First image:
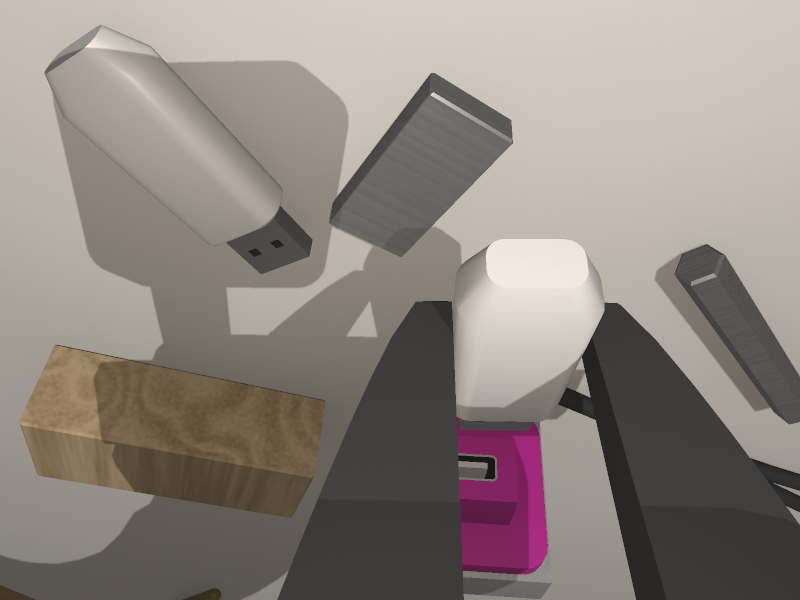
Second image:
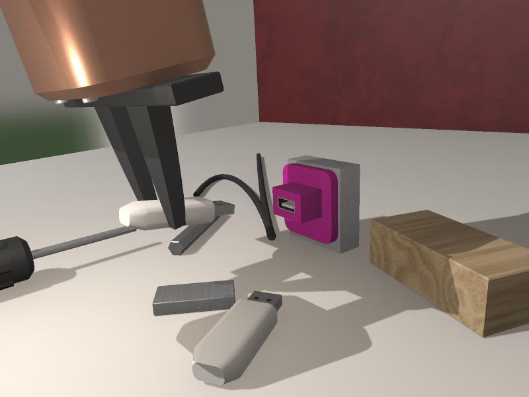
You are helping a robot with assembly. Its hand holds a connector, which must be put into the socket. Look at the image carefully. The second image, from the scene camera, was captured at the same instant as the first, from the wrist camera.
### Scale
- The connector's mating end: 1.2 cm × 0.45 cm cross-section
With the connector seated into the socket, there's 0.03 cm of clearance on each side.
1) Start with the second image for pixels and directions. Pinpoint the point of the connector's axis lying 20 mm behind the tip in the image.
[189, 210]
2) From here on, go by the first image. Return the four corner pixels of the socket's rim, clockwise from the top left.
[438, 454], [494, 457], [495, 479], [437, 475]
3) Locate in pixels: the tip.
[493, 418]
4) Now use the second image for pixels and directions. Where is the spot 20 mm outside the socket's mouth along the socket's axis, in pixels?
[254, 213]
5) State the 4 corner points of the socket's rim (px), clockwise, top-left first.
[278, 197], [294, 202], [294, 212], [278, 207]
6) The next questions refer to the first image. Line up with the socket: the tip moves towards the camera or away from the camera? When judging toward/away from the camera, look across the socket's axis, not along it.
Away
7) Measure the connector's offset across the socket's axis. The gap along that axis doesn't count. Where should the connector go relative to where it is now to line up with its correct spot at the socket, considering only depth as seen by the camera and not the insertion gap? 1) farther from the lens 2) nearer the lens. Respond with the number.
1
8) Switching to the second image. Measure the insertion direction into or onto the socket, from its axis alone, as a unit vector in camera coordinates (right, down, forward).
[0.80, -0.20, 0.57]
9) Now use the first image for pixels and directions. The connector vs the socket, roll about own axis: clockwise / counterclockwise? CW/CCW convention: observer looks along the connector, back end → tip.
Counterclockwise
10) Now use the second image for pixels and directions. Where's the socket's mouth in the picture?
[286, 204]
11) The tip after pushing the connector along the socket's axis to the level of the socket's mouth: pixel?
[283, 193]
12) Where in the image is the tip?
[227, 207]
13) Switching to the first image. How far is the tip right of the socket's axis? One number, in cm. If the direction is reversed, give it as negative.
0.30
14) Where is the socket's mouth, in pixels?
[466, 466]
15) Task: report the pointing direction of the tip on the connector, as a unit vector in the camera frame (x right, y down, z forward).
[0.03, 0.49, 0.87]
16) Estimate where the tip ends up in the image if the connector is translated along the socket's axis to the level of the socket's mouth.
[474, 492]
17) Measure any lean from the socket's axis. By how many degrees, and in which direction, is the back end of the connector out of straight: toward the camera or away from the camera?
8°, toward the camera
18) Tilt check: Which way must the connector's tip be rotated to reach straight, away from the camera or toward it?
The tip must be rotated 8° toward the camera.
